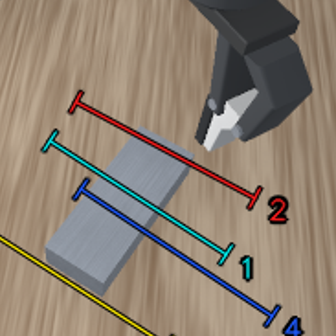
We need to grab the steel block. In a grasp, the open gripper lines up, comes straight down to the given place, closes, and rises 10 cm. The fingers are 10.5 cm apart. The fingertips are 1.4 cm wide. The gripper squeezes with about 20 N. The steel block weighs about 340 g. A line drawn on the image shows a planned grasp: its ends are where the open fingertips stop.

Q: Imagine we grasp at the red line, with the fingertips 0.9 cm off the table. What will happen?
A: It's held firmly, and lifts cleanly.
